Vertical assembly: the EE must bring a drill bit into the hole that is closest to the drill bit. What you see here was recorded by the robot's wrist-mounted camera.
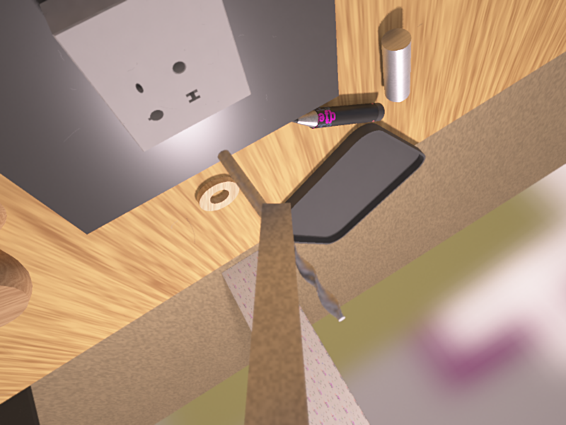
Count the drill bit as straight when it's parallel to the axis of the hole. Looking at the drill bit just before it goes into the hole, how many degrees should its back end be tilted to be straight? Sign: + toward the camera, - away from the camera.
+3.7°
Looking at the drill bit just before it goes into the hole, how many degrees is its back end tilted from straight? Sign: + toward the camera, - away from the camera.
-3.7°
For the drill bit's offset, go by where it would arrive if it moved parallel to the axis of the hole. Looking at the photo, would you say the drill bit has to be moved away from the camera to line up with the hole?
No
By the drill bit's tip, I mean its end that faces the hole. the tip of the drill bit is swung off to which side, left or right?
left
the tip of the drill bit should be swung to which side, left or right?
right
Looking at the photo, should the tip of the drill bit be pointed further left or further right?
It should be pointed further right.
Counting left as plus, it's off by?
3 mm
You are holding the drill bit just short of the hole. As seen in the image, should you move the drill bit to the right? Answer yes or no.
Yes
